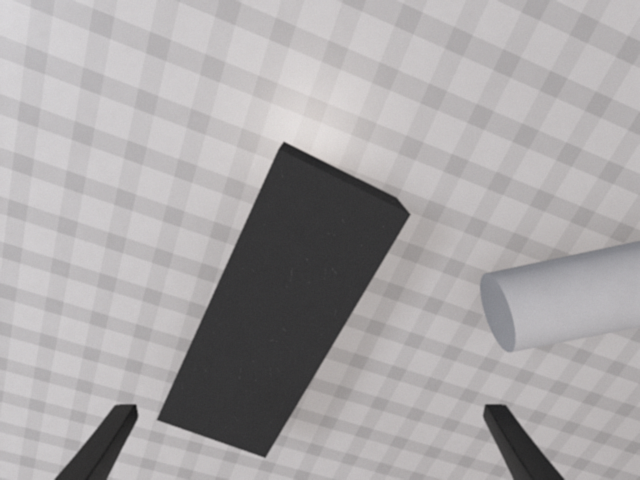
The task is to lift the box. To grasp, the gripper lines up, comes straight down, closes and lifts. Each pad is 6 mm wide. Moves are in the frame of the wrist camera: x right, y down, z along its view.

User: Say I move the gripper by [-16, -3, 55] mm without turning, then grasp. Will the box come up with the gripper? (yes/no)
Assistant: yes

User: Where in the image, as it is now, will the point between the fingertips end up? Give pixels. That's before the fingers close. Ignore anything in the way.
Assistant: [279, 351]
